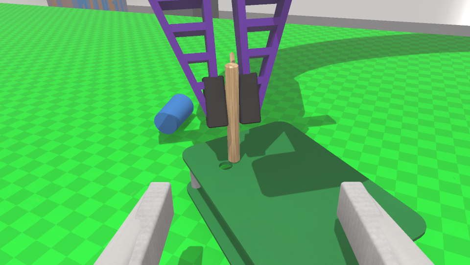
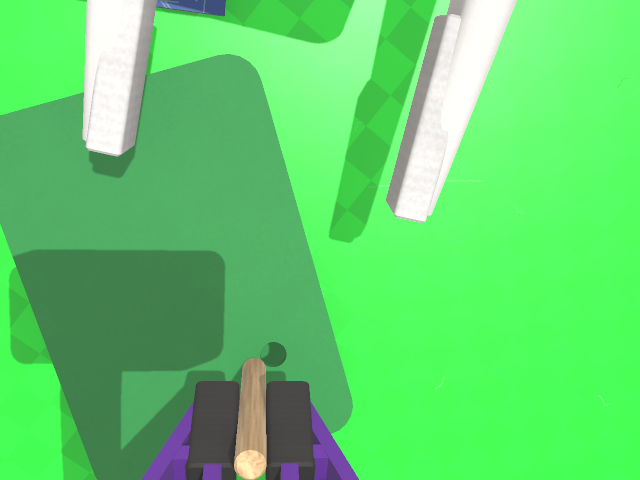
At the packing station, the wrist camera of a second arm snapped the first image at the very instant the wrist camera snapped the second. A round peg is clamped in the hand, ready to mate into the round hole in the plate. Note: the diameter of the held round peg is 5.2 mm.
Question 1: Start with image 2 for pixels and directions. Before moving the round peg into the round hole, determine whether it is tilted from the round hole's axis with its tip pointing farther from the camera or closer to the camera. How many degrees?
0°

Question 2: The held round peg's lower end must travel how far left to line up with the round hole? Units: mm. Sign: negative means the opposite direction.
-4.4

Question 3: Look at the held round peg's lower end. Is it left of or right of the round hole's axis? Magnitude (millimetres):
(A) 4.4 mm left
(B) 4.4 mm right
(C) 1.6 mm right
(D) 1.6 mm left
A

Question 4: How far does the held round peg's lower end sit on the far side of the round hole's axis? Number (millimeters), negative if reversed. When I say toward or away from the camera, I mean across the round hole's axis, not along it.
3.0

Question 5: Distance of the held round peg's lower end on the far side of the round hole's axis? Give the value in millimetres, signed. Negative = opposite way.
3.0

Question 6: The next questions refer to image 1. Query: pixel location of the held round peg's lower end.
x=234, y=159

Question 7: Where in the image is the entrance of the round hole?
x=225, y=165

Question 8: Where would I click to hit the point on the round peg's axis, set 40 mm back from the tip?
x=231, y=76

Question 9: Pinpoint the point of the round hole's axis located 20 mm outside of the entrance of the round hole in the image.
x=223, y=126

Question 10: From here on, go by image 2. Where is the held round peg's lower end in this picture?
x=254, y=368

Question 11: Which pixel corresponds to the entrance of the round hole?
x=273, y=354

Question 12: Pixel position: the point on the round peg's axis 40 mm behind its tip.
x=250, y=452

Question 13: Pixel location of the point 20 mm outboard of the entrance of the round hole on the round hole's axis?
x=275, y=389

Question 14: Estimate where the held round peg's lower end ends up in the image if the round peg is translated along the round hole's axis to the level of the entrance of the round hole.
x=254, y=367

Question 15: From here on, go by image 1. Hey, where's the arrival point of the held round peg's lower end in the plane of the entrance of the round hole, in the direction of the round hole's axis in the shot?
x=234, y=160
